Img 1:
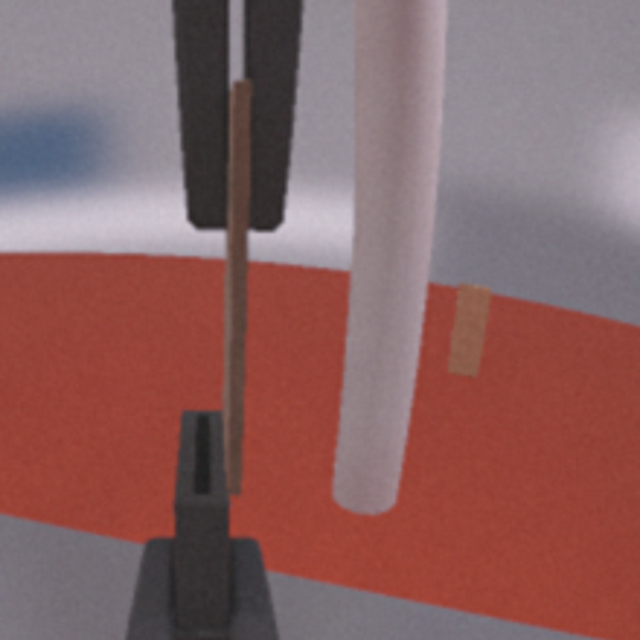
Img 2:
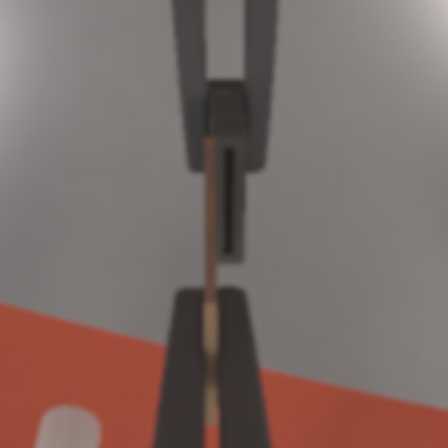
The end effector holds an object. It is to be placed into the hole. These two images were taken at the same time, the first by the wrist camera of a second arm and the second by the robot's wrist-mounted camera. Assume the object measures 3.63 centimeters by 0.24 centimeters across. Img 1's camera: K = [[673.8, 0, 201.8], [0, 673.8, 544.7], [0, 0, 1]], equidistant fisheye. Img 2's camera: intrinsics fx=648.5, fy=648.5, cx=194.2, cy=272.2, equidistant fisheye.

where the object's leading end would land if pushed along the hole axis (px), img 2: (209, 190)
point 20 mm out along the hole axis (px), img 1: (202, 353)
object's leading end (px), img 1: (231, 450)
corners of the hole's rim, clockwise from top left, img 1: (196, 415), (210, 415), (211, 494), (193, 494)
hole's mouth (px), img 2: (228, 204)
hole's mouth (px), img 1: (202, 450)

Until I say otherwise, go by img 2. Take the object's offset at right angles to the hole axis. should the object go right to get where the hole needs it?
yes
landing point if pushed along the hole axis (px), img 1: (230, 460)
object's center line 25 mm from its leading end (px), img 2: (210, 248)
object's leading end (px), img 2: (209, 194)

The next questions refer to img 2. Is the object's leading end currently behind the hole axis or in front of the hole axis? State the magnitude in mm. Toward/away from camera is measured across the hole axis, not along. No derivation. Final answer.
4.7 mm in front

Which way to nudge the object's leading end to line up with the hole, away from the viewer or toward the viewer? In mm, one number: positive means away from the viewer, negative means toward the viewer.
4.7
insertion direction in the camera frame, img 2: [0.01, -0.63, 0.78]
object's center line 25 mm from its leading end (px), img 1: (233, 323)
